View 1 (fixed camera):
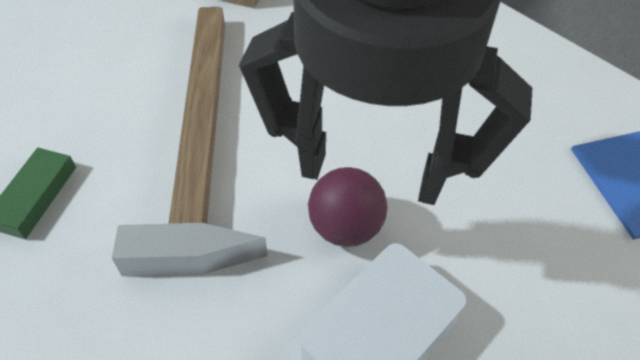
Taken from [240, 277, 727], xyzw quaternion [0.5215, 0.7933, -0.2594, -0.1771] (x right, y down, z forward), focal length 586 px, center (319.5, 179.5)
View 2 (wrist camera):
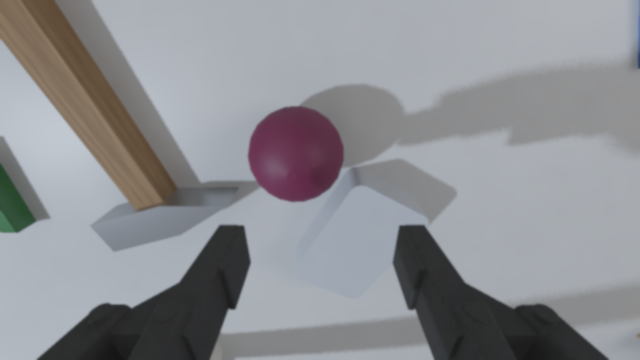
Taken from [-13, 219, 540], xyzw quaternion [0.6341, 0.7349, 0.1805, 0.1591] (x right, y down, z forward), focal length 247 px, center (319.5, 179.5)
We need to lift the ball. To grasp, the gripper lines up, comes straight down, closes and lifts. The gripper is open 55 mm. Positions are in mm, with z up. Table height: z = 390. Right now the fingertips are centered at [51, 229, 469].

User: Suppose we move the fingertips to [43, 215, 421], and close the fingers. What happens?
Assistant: It's held firmly, and lifts cleanly.

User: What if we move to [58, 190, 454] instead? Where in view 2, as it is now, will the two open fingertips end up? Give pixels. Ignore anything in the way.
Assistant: [166, 221] and [293, 221]

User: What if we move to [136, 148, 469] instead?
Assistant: [87, 351] and [194, 351]

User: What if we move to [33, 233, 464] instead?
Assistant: [262, 197] and [414, 197]

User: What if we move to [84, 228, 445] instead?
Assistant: [257, 259] and [362, 259]

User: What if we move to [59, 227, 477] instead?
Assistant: [237, 274] and [389, 274]

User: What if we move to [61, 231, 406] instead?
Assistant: [278, 186] and [367, 186]

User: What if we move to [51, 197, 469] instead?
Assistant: [161, 233] and [310, 233]
